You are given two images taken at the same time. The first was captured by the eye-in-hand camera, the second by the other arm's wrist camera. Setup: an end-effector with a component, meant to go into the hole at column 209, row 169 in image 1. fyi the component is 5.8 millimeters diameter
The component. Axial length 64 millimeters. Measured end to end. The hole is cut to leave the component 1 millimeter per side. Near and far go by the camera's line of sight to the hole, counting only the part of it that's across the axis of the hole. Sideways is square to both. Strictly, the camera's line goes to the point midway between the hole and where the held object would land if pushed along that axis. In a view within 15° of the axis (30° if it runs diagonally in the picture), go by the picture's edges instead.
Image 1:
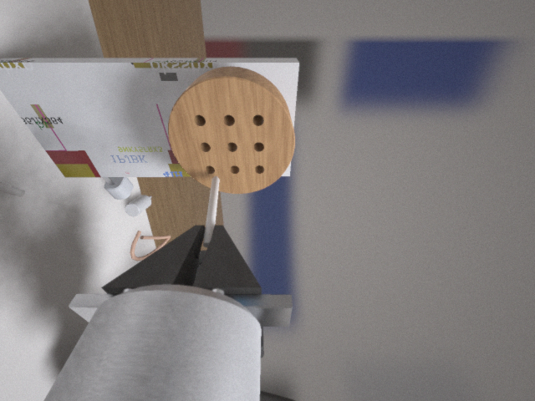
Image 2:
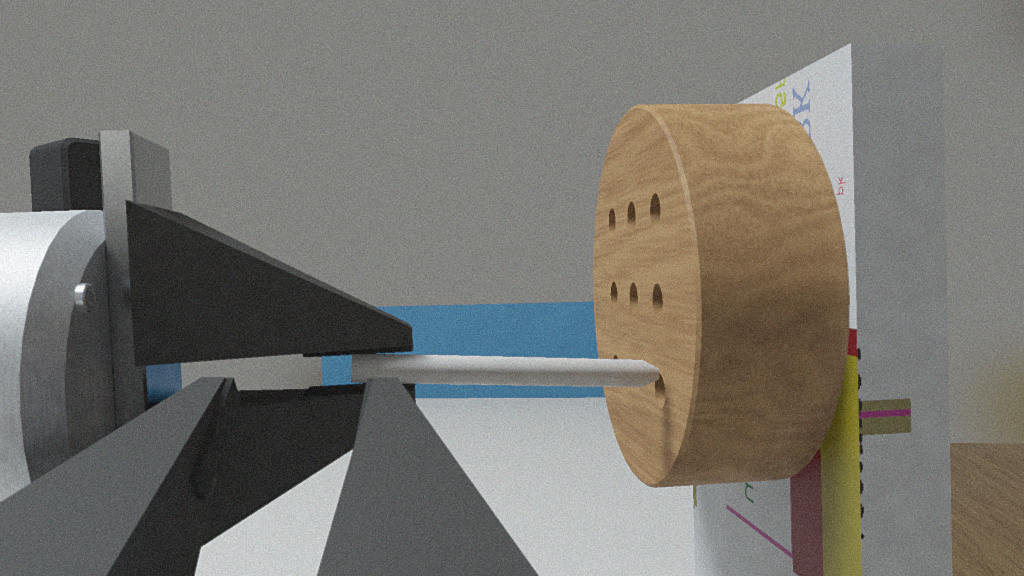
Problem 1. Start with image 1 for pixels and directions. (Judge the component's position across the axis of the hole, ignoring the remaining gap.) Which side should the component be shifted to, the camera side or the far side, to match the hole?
The camera side, 3 mm.
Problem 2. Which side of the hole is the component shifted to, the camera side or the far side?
The far side, 3 mm.
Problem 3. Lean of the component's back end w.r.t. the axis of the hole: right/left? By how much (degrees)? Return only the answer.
Right, 6°
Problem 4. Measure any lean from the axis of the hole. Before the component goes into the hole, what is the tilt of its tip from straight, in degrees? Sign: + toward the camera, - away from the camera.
+3°
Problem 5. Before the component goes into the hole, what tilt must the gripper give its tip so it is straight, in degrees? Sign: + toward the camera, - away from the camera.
-3°
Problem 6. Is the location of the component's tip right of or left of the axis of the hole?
Right
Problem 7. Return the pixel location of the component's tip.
(216, 177)
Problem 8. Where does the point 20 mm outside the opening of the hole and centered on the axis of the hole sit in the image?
(204, 185)
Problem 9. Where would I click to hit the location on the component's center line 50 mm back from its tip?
(210, 226)
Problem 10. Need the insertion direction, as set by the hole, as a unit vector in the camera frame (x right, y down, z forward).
[-0.01, -0.66, 0.75]
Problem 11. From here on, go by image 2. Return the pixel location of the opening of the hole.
(659, 390)
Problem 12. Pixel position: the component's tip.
(657, 373)
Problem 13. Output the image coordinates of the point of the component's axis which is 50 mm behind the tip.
(422, 369)
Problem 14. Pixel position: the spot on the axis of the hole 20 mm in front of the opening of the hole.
(570, 394)
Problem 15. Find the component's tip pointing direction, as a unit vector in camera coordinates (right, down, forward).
[0.98, 0.04, 0.19]
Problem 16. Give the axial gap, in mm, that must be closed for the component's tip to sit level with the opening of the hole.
2 mm
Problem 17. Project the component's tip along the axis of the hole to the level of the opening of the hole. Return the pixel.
(666, 373)
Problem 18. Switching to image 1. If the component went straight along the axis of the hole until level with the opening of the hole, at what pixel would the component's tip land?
(216, 175)
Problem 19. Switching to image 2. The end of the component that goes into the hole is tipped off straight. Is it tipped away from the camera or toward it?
away
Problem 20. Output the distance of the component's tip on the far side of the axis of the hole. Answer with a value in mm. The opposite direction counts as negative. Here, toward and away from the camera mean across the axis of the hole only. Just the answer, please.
-6
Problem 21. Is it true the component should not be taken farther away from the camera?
No
